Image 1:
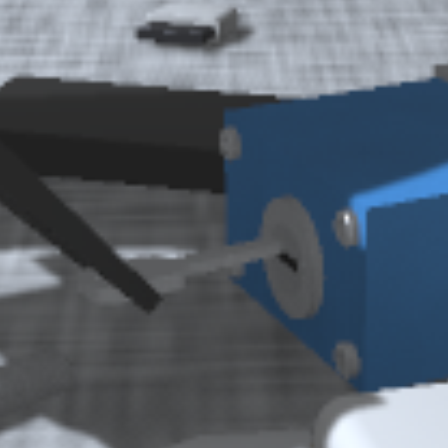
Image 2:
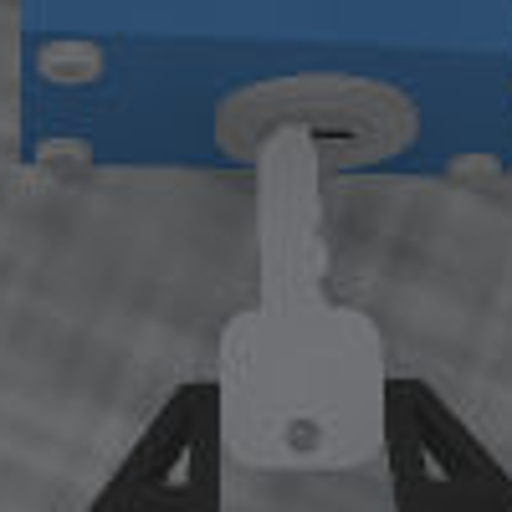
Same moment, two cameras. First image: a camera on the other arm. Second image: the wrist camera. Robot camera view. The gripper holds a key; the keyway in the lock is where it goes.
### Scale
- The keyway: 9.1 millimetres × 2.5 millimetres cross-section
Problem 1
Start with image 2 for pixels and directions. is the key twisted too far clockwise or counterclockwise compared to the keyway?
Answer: counterclockwise
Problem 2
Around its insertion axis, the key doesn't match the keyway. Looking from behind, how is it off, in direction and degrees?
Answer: Counter-clockwise by 10°
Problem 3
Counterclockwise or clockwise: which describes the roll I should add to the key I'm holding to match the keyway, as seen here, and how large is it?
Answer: Clockwise, 10°.
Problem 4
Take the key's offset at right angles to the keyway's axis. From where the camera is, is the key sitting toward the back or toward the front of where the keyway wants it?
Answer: front
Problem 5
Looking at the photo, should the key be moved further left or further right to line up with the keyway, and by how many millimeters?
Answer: Further right, 2.5 mm
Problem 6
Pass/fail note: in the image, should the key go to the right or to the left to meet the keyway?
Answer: To the right
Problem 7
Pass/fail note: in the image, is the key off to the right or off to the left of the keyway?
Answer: Off to the left
